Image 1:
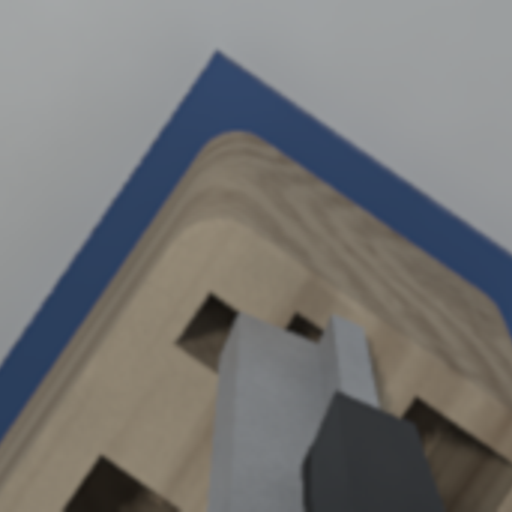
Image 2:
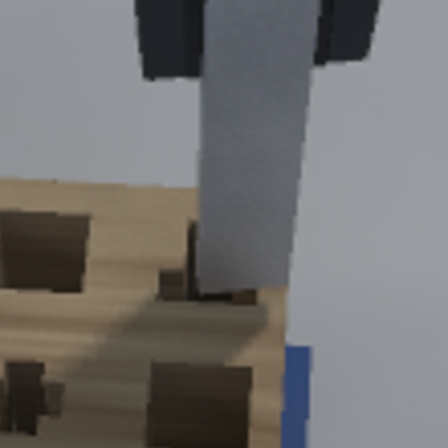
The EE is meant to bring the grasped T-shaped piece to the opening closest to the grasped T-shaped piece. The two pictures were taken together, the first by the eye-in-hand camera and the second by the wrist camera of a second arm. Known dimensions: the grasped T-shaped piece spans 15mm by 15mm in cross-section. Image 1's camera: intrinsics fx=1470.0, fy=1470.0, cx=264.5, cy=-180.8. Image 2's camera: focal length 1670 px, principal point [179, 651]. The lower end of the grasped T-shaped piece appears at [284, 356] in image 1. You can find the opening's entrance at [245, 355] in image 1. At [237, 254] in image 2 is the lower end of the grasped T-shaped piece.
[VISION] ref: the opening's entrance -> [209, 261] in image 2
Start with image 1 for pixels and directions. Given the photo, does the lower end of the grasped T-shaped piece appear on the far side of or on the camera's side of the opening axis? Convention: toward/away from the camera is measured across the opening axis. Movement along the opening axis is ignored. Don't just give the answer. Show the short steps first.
Image 1: tip at [284, 356], opening at [245, 355]
Image 2: tip at [237, 254], opening at [209, 261]
Let g be the gap along the axis, d the offset away from image 1's camera, and s the offset to the right in image 1
s ≈ 5.0 mm
In image 1 it looks -0.5 mm out along the axis: 0.33 g + 0.94 d - 0.03 s = -0.5
In image 2 it looks 1.2 mm out along the axis: 0.6 g - 0.39 d - 0.7 s = 1.2
Solving: g = 6.2 mm, d = -2.5 mm
=> camera's side
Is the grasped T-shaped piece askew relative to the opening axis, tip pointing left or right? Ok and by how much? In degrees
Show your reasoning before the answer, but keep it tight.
Tip at [284, 356]
30 mm back along its center line: [288, 459]
If it were straight, that would be at [281, 455]
The difference has a component of 6.8 px right
At about 9.46 px/mm, that's 6.8 / 9.46 = 0.7 mm
Its rear end leans asin(0.7 / 30) = 1° that way, so its tip points left
=> left, 1°
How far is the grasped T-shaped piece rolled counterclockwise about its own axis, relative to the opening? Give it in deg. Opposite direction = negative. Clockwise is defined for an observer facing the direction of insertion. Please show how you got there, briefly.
Across its tip, its midline runs from [234, 334] to [334, 378]
Matched to the opening, that would run from [239, 325] to [329, 387]
So it's rolled about 11° counterclockwise
=> 11
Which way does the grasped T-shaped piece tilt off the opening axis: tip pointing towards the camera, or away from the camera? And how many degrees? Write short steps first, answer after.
If it were straight, the grasped T-shaped piece would be seen about 19° from end-on
It's seen about 20° from end-on
Its rear end leans 20 - 19 = 1° away from the camera, so its tip points towards the camera
=> towards, 1°
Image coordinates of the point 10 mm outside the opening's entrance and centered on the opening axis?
[242, 384]
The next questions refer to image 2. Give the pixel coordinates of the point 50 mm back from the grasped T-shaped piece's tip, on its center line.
[250, 42]
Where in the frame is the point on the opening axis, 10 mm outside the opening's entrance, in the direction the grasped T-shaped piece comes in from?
[211, 224]
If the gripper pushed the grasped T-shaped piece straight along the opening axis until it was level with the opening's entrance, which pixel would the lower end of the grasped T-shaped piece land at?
[236, 277]
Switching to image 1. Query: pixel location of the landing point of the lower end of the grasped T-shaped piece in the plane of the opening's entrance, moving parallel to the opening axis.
[285, 339]
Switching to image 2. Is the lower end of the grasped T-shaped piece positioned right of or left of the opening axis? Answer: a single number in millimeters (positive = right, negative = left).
4.7
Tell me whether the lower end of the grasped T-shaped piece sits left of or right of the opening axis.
right
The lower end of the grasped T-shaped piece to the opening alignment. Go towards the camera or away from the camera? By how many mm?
away, 3.1 mm
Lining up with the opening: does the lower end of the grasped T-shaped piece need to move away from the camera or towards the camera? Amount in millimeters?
away, 3.1 mm
